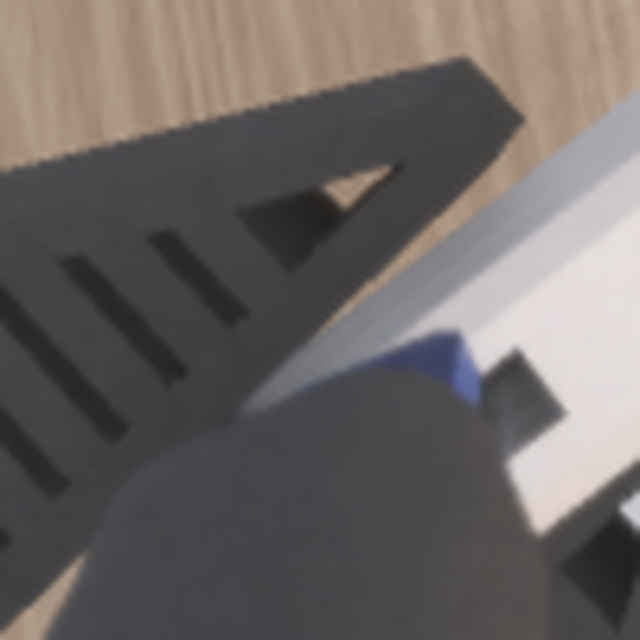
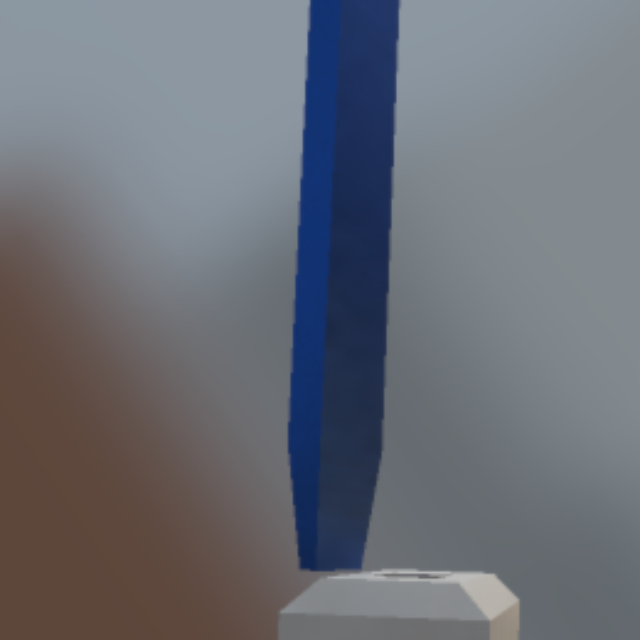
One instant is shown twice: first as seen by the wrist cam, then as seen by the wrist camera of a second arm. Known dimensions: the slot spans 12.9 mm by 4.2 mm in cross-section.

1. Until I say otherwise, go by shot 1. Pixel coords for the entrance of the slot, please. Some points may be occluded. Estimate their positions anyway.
(441, 458)

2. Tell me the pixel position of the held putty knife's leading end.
(373, 369)

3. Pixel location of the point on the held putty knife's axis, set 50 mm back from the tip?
(317, 590)

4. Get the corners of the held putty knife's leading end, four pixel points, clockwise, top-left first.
(298, 389), (440, 328), (449, 349), (307, 410)

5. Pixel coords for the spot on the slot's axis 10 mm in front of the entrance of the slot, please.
(435, 499)

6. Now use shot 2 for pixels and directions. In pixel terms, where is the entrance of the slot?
(413, 575)

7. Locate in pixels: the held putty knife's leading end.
(331, 570)

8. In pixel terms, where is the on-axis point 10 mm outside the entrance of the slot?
(419, 422)

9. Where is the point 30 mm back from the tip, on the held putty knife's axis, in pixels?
(350, 128)

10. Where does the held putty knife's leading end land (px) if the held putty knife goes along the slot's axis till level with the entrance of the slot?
(331, 572)

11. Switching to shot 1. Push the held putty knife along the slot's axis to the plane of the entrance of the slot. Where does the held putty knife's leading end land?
(374, 368)

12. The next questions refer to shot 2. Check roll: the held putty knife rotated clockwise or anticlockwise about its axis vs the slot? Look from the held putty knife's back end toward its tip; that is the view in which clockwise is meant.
Clockwise

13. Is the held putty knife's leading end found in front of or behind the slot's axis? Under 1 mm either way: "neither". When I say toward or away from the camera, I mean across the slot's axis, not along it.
neither

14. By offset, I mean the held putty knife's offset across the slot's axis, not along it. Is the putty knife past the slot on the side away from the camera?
Yes

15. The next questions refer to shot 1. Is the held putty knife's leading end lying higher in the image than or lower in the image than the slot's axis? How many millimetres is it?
Higher, 4.3 mm

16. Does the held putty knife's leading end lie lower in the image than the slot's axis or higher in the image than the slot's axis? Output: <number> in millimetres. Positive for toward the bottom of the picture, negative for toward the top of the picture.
-4.3
